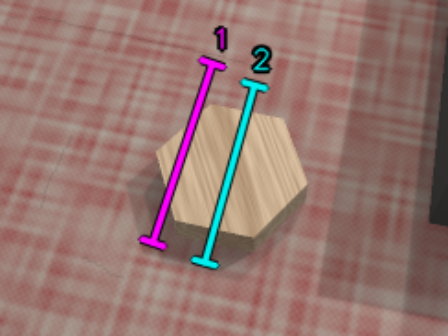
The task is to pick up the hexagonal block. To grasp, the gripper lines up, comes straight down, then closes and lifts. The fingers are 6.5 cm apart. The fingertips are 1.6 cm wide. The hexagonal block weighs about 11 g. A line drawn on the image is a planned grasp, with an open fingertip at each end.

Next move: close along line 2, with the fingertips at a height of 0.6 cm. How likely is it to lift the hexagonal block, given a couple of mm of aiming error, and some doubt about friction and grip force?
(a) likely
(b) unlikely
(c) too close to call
a
